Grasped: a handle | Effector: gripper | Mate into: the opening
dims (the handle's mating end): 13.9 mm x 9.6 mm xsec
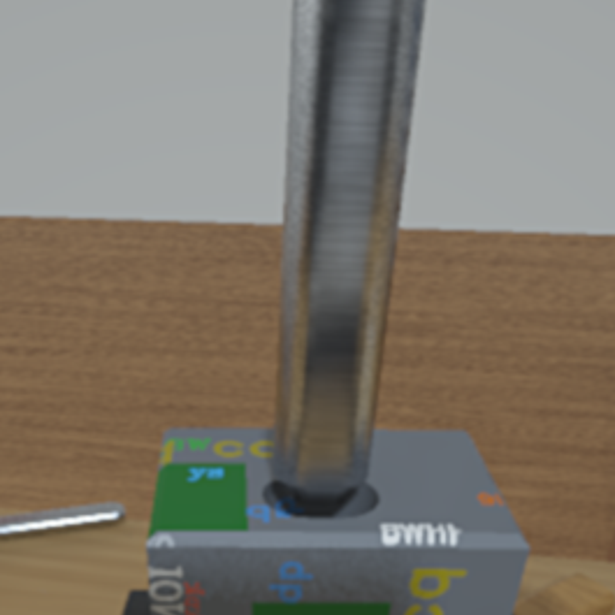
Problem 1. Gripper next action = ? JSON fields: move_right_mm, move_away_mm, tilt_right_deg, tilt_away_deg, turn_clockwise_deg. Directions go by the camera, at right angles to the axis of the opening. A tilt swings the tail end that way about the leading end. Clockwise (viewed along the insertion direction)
{"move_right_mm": 0.3, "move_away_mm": 0.5, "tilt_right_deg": 0, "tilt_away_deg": 0, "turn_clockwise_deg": 0}
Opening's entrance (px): [320, 495]
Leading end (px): [318, 495]
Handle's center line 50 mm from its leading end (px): [351, 93]
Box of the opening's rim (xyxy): [262, 474, 379, 518]
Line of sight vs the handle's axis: 61°
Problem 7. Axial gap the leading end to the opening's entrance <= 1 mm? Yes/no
Yes
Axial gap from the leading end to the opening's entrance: 0.2 mm
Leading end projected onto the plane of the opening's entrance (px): [318, 497]
